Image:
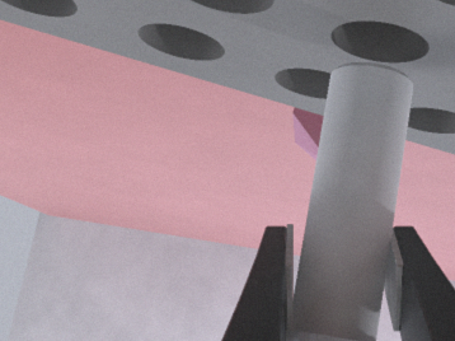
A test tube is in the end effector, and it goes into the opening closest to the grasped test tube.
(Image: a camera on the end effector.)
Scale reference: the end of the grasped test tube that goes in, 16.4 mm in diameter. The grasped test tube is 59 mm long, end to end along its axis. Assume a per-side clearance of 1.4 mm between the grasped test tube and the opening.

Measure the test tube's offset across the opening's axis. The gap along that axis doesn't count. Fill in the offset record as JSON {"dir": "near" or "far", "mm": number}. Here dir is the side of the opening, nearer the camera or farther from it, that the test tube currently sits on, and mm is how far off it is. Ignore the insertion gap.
{"dir": "far", "mm": 3}
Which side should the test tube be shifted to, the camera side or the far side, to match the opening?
The camera side, 3 mm.
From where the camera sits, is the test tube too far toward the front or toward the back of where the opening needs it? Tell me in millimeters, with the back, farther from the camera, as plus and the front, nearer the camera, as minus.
+3 mm
